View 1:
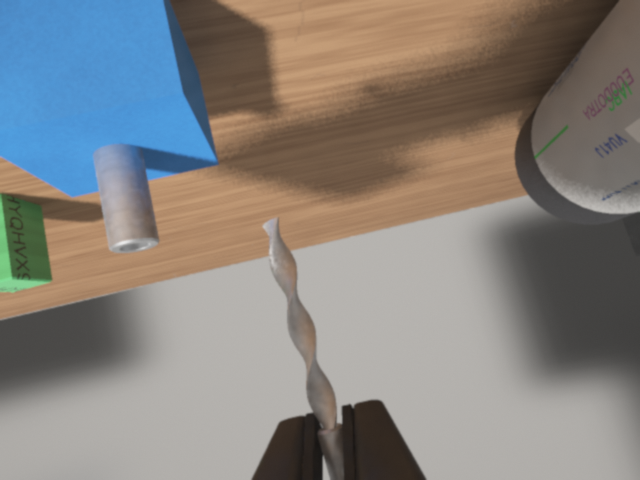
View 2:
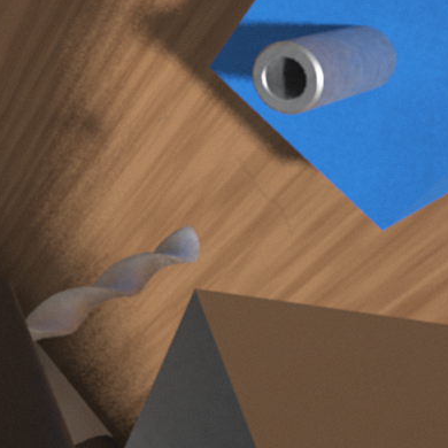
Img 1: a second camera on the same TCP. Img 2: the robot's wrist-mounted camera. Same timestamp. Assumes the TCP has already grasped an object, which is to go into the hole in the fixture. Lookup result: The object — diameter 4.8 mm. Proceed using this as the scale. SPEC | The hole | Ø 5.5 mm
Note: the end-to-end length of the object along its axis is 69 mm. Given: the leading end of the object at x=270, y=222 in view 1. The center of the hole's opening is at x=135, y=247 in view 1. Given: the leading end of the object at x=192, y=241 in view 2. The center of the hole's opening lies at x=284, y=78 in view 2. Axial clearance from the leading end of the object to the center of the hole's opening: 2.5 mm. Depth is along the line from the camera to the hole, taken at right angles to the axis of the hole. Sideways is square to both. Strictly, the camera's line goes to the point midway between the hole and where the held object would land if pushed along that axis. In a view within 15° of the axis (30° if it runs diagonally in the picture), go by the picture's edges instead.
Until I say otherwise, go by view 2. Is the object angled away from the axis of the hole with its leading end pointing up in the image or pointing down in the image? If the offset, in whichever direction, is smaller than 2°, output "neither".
Up
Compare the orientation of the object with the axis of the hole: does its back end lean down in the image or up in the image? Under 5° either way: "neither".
neither
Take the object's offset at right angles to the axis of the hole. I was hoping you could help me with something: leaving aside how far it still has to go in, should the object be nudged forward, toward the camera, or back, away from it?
forward
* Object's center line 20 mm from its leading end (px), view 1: x=300, y=325
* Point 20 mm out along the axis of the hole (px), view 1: x=154, y=349
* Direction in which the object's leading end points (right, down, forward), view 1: [-0.29, -0.93, 0.21]
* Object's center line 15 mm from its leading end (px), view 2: x=121, y=281
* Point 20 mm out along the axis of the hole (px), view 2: x=184, y=105
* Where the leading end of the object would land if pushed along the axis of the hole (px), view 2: x=203, y=237
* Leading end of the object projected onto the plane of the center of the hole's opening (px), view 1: x=267, y=209
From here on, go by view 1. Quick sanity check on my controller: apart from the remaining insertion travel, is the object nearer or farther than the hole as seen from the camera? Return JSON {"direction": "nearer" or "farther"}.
{"direction": "nearer"}
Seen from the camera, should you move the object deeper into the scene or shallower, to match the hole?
Deeper
